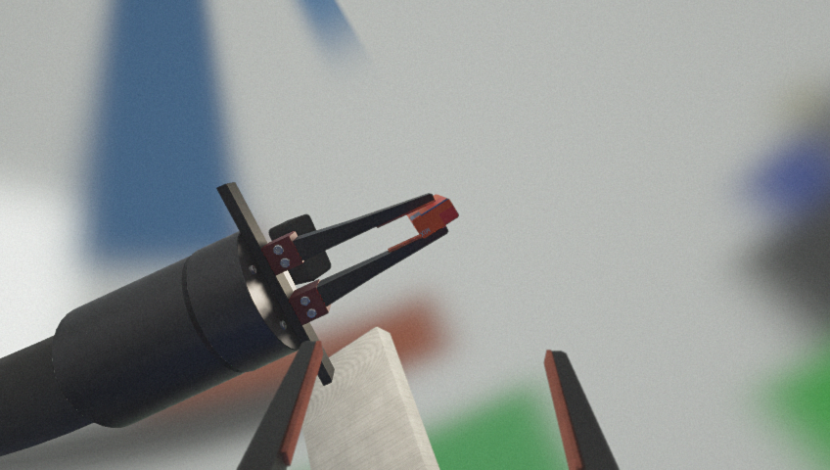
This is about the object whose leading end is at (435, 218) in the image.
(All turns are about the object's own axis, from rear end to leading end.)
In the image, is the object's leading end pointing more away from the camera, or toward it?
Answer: Toward
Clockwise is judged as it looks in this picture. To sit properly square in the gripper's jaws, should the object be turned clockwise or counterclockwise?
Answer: Clockwise
